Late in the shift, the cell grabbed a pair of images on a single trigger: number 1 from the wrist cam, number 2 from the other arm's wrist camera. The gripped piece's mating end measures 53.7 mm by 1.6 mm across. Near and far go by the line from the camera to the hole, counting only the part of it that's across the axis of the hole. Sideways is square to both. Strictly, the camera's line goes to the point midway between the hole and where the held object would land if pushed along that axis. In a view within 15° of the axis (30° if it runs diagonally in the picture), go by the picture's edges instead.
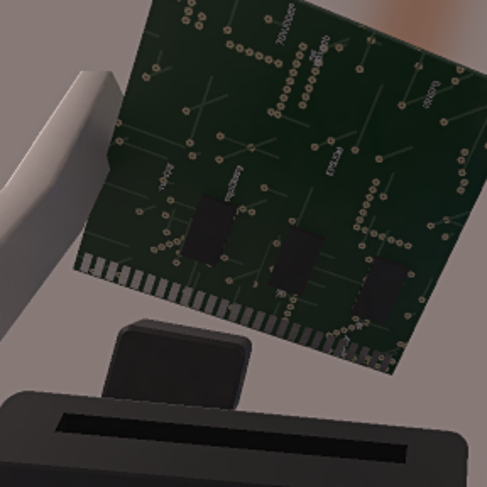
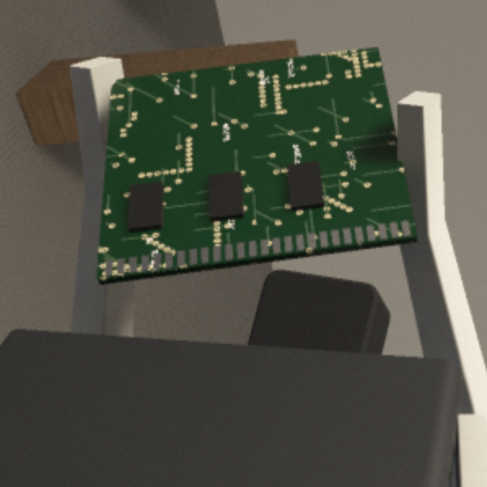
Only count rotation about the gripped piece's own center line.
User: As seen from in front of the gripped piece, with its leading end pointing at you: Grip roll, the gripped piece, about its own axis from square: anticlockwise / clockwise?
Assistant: Clockwise
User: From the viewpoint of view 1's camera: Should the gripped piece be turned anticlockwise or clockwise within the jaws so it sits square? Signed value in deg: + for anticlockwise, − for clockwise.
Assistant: -3.1
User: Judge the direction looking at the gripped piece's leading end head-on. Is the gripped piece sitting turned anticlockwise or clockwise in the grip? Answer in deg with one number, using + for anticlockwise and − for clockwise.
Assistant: -3.1
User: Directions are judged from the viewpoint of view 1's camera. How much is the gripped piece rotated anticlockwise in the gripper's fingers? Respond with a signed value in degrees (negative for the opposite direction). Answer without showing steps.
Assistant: 3.1
